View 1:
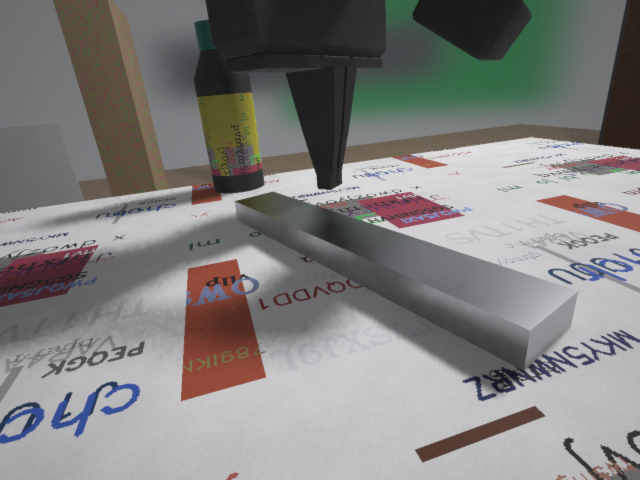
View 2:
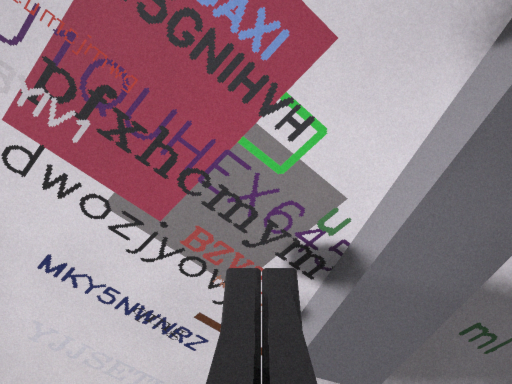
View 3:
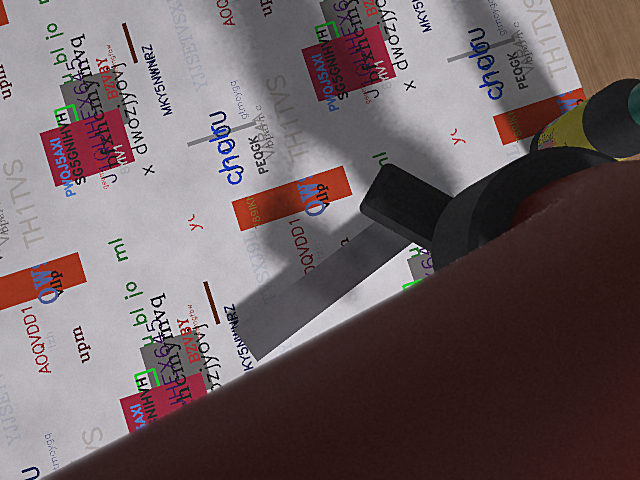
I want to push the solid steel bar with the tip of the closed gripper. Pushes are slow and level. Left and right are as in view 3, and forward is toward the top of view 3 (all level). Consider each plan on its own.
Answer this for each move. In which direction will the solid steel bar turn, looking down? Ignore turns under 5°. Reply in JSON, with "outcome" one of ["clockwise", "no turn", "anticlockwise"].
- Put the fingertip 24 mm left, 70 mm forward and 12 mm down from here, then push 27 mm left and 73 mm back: {"outcome": "clockwise"}
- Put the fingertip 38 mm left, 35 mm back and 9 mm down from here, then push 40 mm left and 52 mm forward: {"outcome": "anticlockwise"}
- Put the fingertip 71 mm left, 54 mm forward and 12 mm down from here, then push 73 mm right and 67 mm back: {"outcome": "clockwise"}
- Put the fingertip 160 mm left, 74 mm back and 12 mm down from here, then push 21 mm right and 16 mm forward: {"outcome": "no turn"}
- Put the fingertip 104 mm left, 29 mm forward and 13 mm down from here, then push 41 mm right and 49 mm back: {"outcome": "anticlockwise"}
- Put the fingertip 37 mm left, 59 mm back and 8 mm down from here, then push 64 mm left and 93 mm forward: {"outcome": "clockwise"}
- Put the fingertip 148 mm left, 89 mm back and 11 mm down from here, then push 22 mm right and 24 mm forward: {"outcome": "no turn"}
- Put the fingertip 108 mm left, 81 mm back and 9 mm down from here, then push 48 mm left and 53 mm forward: {"outcome": "clockwise"}
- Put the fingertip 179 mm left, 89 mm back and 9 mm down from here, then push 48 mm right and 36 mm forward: {"outcome": "no turn"}
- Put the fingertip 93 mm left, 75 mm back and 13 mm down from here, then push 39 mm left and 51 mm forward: {"outcome": "clockwise"}
